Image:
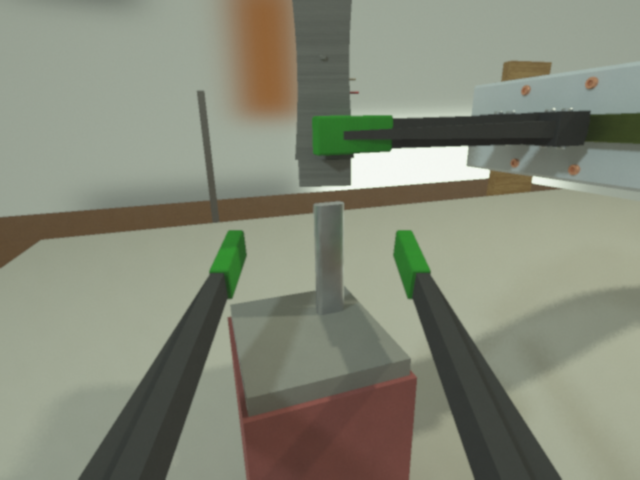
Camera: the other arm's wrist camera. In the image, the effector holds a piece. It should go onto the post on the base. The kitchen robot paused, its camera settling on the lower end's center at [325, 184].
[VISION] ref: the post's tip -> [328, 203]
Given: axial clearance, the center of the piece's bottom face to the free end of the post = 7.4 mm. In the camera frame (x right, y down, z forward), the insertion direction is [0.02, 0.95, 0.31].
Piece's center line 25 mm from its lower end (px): [324, 120]
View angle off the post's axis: 77.6°
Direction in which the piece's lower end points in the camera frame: [0.02, 0.95, 0.31]
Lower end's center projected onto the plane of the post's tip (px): [325, 201]
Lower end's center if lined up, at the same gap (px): [328, 185]
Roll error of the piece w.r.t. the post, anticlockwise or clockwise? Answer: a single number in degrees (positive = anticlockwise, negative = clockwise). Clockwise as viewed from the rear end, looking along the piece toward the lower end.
-18.5
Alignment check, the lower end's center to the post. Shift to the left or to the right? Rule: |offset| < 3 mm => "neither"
neither
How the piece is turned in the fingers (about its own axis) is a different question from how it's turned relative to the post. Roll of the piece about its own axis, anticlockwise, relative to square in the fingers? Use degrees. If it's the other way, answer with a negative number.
-18.5
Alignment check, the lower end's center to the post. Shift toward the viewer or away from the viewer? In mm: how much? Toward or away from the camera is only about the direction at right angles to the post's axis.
4.3 mm toward
